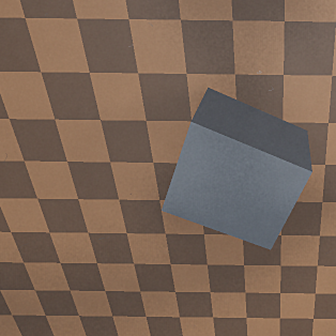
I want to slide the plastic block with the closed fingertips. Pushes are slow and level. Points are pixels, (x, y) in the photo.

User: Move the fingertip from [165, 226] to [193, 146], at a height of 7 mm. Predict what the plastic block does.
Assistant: It slides, and turns clockwise by about 25° (seen from above).
